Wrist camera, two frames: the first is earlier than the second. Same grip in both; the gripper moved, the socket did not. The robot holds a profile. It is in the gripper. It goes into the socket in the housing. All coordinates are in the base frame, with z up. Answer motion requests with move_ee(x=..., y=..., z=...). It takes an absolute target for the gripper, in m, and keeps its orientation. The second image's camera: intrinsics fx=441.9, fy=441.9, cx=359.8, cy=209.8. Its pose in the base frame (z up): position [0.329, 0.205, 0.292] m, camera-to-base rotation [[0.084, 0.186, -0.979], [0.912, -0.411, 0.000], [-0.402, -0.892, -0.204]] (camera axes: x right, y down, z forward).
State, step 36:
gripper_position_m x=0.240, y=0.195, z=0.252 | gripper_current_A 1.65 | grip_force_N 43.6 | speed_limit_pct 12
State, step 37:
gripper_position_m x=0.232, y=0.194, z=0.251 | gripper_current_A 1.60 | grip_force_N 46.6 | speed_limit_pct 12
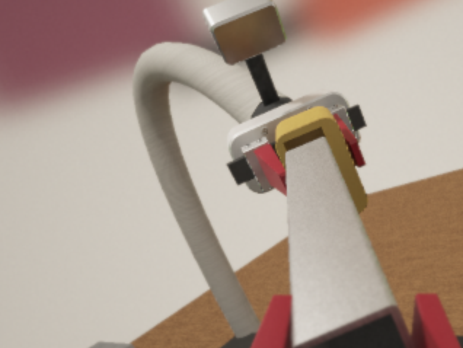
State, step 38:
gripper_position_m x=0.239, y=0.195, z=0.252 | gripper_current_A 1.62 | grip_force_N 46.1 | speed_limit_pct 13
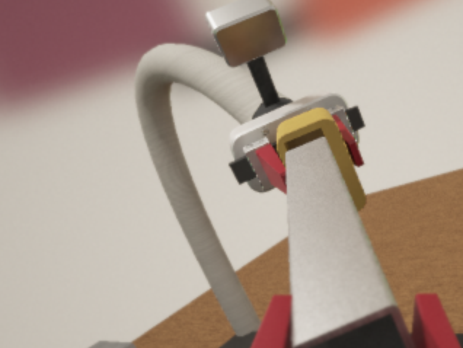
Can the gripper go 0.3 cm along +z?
move_ee(x=0.239, y=0.195, z=0.255)
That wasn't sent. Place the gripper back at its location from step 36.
move_ee(x=0.240, y=0.195, z=0.252)
